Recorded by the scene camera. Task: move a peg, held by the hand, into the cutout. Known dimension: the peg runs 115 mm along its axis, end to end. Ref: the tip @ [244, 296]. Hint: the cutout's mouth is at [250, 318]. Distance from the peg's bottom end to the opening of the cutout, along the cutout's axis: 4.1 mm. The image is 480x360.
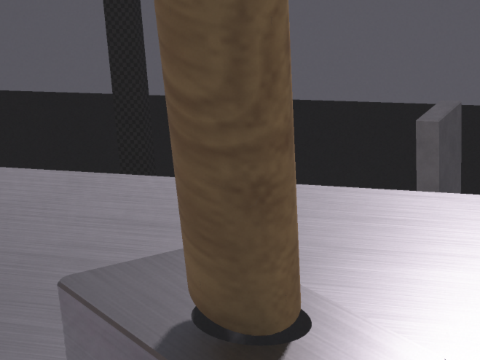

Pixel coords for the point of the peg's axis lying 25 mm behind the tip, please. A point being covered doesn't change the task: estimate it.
[236, 197]
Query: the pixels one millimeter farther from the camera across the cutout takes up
1.8
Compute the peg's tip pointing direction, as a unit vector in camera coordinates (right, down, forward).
[0.03, 0.78, 0.62]
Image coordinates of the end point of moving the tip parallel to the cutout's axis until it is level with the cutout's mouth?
[245, 315]
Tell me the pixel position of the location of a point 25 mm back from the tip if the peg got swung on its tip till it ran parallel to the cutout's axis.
[236, 180]
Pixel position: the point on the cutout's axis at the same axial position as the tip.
[249, 299]
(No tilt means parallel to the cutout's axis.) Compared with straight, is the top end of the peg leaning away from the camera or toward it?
Toward
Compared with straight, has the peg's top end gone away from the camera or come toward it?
Toward
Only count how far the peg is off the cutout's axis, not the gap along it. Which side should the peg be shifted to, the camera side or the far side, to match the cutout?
The camera side, 2 mm.
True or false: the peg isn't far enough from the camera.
False
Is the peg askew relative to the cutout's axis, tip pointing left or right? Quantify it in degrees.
1° right
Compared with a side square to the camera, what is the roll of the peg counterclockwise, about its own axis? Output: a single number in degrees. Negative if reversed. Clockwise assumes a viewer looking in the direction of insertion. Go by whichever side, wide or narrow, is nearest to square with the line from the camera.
28
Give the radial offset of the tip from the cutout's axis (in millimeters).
2
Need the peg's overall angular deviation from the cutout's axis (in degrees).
18
